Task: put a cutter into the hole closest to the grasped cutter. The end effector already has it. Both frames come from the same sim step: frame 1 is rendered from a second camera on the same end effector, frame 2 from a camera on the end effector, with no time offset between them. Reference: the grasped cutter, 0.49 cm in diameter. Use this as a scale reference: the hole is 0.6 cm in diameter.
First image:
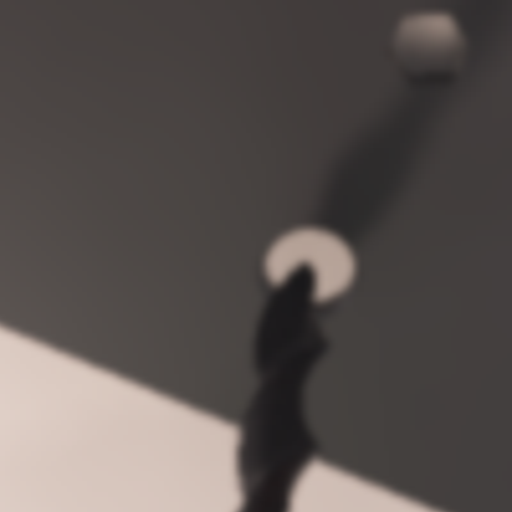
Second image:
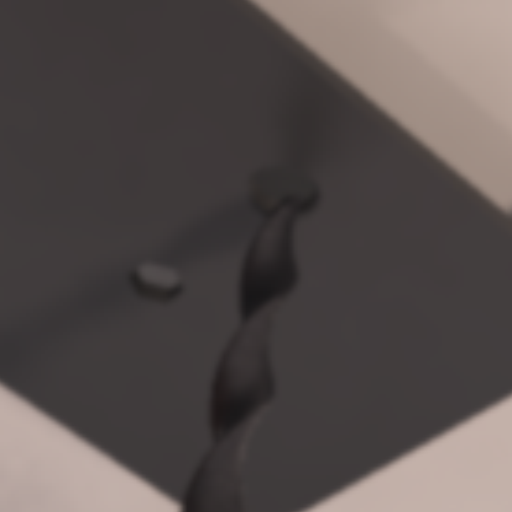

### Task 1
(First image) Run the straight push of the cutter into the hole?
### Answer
Yes. It's lined up and straight, so slide it straight in.

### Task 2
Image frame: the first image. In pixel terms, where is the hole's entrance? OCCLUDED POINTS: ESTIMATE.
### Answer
(309, 274)

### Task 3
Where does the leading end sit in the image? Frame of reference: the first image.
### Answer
(299, 293)

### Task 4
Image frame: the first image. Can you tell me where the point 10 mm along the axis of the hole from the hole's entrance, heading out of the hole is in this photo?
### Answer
(299, 349)

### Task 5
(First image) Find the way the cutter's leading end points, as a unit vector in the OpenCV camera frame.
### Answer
[-0.05, -0.25, 0.97]

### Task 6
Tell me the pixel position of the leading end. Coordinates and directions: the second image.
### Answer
(284, 212)

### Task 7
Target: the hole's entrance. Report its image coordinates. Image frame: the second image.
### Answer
(282, 194)

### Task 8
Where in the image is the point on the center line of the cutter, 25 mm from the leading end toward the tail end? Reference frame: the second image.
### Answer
(230, 442)

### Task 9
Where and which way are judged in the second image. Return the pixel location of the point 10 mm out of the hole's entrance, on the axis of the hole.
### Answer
(263, 275)

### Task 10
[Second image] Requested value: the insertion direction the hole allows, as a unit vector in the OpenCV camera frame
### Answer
[0.11, -0.56, 0.82]

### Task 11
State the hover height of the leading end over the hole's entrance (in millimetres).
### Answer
2 mm

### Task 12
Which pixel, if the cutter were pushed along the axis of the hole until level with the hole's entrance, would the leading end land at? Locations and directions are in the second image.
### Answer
(288, 194)

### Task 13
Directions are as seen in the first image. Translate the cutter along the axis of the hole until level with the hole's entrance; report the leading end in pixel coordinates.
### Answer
(301, 276)

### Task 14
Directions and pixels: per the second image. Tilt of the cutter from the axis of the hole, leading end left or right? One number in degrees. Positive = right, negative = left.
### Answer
0.0
